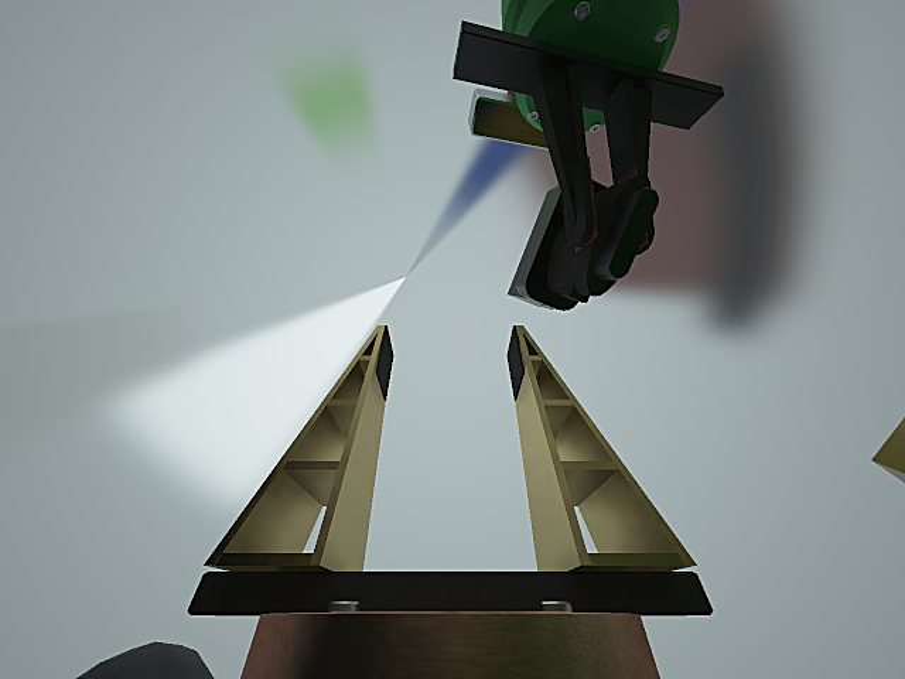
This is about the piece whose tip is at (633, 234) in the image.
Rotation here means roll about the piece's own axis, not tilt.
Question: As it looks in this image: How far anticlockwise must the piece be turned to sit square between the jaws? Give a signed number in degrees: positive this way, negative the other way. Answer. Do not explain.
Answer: 15
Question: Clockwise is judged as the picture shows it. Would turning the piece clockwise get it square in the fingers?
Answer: no
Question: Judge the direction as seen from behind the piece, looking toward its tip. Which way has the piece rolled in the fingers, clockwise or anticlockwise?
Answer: anticlockwise
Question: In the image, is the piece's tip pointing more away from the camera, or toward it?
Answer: toward
